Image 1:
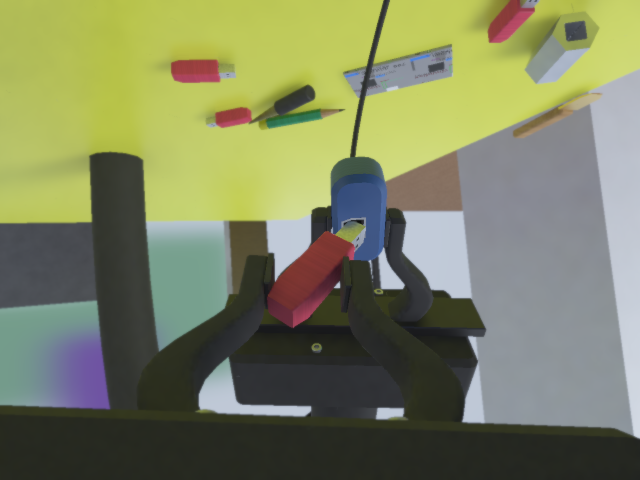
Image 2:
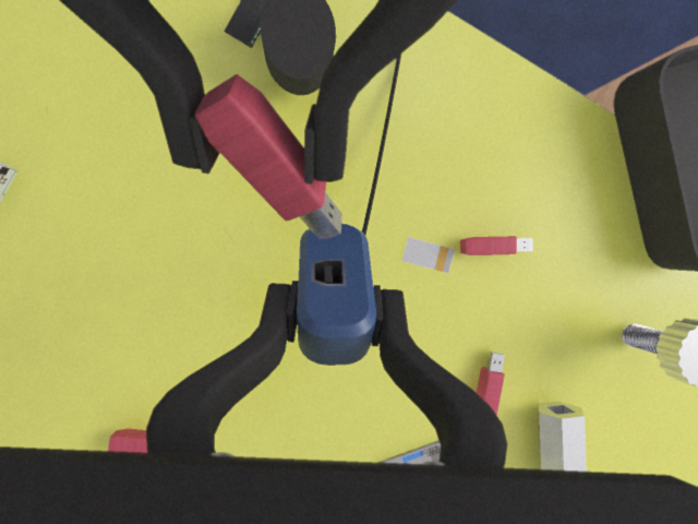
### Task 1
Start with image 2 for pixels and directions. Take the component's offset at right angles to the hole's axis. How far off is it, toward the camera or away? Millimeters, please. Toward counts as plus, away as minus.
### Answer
-7.3 mm

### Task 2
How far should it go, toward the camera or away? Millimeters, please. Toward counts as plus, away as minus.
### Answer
+7.3 mm

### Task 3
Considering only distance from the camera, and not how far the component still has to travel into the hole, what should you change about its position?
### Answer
Move it closer to the camera

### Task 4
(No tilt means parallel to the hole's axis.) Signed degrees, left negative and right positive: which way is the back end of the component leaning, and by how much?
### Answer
-34°

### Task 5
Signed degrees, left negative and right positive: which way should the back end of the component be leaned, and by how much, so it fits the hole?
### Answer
+34°

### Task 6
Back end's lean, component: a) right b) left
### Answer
b

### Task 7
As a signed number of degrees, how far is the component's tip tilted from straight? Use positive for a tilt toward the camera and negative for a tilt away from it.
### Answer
-3°

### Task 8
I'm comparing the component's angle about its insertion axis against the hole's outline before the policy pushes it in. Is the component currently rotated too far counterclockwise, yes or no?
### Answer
No.

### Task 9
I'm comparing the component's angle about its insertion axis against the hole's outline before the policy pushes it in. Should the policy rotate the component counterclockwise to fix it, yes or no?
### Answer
Yes.

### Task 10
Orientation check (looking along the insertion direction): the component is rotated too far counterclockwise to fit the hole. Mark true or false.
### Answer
False
